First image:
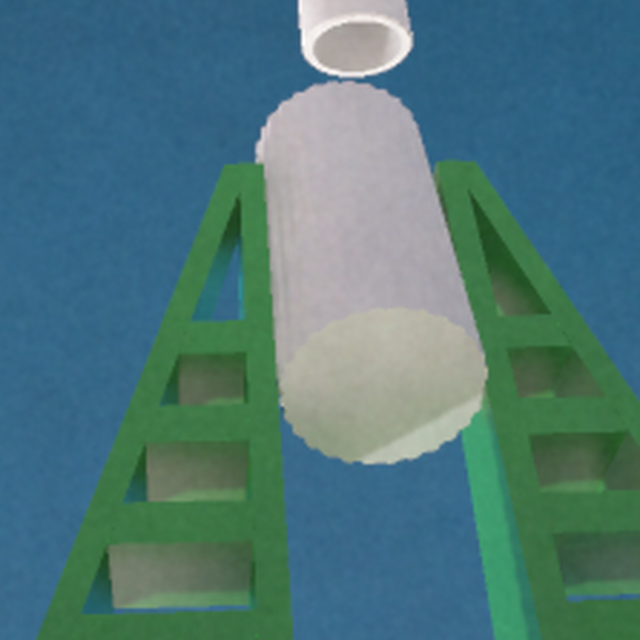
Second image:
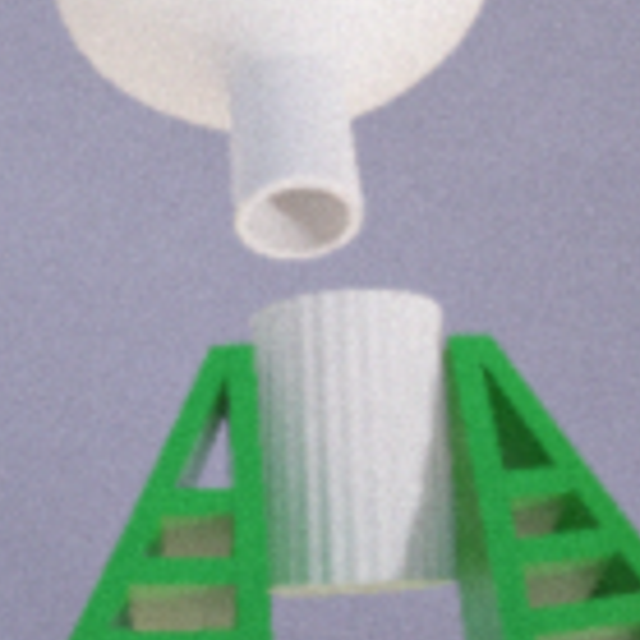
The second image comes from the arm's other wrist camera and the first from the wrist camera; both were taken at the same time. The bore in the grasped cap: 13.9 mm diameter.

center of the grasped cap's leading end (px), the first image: [338, 149]
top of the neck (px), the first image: [357, 47]
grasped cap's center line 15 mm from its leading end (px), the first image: [360, 264]
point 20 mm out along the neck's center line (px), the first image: [380, 218]
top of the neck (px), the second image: [299, 221]
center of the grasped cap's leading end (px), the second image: [345, 316]
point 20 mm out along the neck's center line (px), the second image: [314, 378]
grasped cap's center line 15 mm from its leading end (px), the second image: [352, 462]
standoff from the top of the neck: 13 mm
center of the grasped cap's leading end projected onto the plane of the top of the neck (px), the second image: [334, 221]
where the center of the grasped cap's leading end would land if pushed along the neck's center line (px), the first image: [327, 46]
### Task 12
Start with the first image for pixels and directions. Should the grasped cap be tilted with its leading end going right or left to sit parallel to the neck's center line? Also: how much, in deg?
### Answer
4 degrees right
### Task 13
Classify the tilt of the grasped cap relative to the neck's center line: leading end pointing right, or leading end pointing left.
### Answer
left
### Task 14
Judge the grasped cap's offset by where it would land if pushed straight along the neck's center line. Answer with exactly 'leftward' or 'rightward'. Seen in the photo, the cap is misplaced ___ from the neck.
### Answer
leftward
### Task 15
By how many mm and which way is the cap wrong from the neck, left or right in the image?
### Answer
4 mm left
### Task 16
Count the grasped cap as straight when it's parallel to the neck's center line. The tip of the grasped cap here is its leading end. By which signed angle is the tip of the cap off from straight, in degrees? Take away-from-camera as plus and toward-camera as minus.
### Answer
+19°
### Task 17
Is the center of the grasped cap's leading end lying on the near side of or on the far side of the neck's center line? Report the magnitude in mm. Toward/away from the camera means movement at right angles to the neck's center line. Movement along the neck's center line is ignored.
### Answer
1 mm to the near side
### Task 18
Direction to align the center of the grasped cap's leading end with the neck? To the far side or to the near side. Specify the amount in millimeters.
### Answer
1 mm to the far side
